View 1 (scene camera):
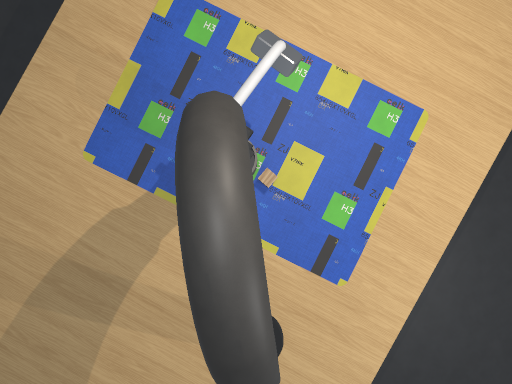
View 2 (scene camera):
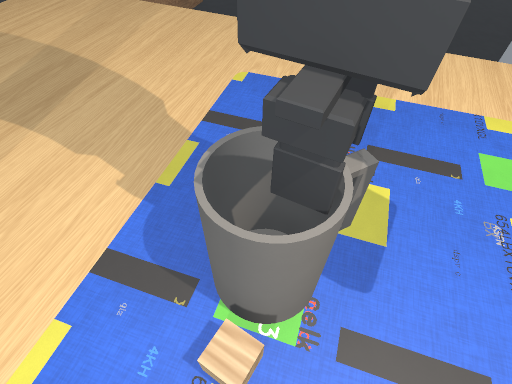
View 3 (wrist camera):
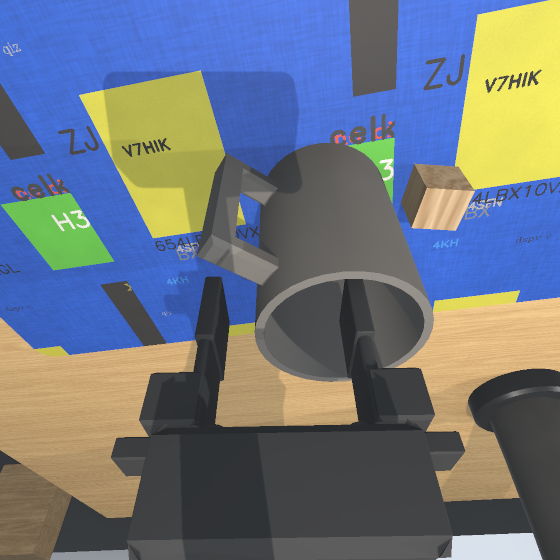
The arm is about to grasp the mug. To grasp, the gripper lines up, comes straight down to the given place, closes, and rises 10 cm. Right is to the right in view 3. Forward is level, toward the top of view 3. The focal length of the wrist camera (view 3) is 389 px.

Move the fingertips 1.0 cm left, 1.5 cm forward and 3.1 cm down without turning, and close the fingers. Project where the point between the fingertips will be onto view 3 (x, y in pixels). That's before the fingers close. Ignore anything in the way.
[257, 219]

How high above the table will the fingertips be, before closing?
5.7 cm

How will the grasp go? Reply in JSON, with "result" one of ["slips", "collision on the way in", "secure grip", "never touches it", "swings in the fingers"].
{"result": "collision on the way in"}

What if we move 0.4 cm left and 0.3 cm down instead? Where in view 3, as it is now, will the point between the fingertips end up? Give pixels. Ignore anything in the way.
[272, 293]

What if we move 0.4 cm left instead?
[274, 299]

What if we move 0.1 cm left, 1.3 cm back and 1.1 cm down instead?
[279, 300]

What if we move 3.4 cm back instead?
[283, 351]
